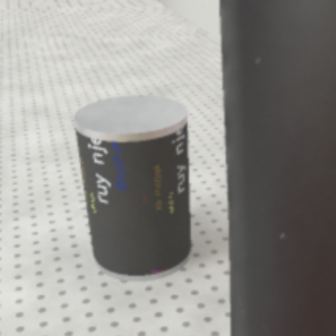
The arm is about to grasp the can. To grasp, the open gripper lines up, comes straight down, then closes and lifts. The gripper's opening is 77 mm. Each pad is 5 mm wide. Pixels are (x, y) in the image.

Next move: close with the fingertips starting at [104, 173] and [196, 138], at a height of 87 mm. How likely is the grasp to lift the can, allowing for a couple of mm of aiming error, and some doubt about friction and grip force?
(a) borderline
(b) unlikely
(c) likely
a
